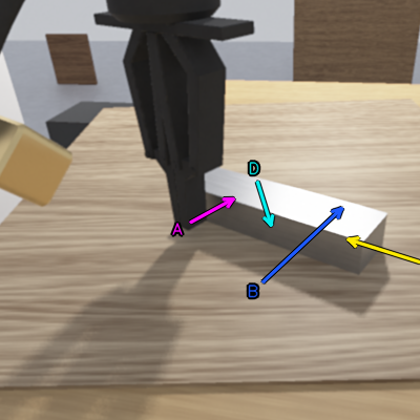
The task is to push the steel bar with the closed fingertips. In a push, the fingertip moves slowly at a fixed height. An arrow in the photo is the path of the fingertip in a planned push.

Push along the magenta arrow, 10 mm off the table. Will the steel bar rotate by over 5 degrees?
Yes.
